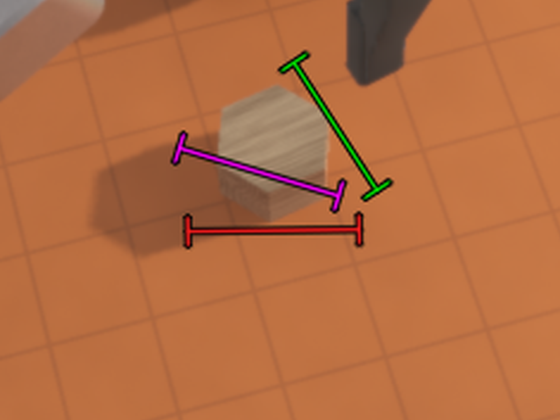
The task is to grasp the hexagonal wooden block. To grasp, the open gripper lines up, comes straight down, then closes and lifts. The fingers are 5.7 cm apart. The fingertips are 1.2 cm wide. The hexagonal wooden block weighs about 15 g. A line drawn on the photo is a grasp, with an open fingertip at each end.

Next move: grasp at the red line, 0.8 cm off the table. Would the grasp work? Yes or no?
No
